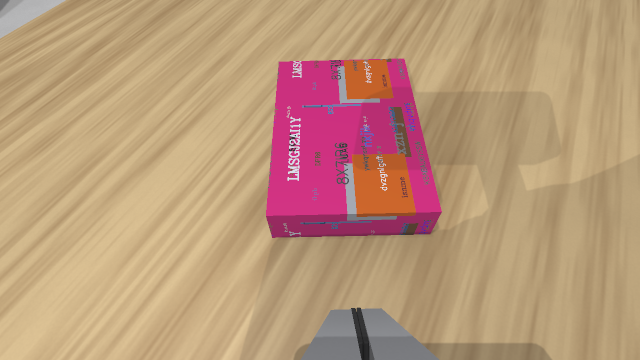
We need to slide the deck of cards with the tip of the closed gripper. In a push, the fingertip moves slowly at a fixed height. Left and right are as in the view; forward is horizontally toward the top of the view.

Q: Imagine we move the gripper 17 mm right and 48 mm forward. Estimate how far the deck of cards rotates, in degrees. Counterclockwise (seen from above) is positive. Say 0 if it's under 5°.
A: 11
